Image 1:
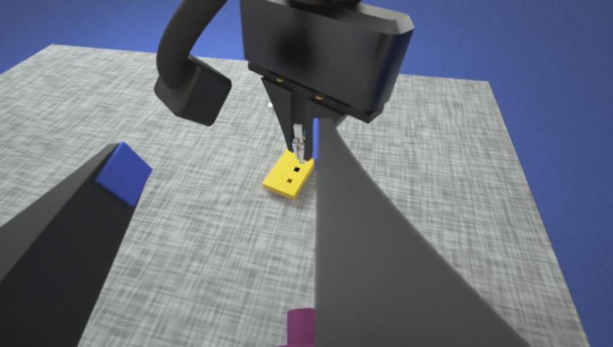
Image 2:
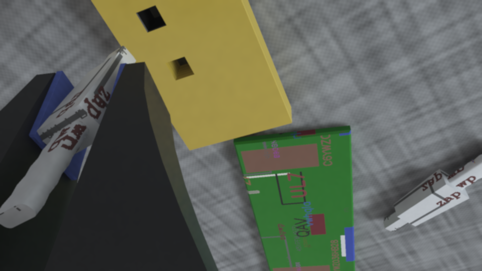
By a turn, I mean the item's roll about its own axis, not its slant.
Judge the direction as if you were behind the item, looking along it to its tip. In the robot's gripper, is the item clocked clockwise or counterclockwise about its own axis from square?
counterclockwise
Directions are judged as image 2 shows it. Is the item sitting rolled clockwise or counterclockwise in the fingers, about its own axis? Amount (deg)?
counterclockwise, 24°
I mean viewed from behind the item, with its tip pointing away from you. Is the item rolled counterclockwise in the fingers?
yes
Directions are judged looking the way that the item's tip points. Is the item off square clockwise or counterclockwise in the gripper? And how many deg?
counterclockwise, 24°
